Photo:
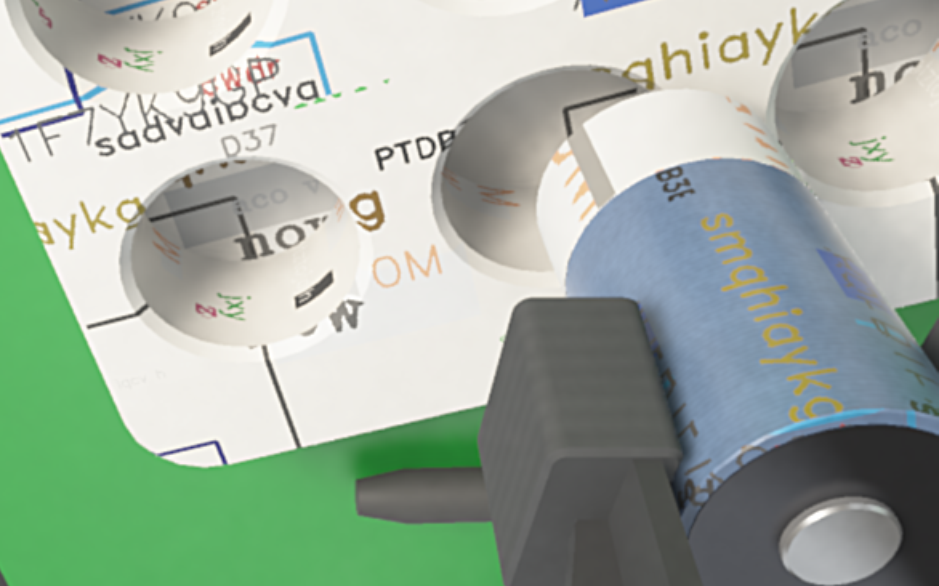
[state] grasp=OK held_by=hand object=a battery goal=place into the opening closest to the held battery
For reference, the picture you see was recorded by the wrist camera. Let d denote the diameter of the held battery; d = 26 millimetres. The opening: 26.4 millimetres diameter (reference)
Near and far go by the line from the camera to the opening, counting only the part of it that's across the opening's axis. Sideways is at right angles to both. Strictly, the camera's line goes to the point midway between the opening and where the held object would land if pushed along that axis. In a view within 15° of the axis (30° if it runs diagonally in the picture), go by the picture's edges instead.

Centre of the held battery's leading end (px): [657, 193]
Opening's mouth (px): [563, 181]
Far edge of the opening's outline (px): [605, 266]
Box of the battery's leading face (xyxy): [536, 87, 780, 288]
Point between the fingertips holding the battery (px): [756, 373]
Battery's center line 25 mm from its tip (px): [733, 337]
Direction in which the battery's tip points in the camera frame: [0.00, -0.56, 0.83]
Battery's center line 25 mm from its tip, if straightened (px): [733, 337]
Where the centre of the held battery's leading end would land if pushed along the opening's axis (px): [649, 179]

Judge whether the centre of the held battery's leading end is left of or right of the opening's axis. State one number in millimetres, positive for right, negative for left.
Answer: +8.4

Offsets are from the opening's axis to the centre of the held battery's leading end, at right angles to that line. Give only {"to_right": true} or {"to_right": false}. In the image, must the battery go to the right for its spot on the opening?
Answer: {"to_right": false}
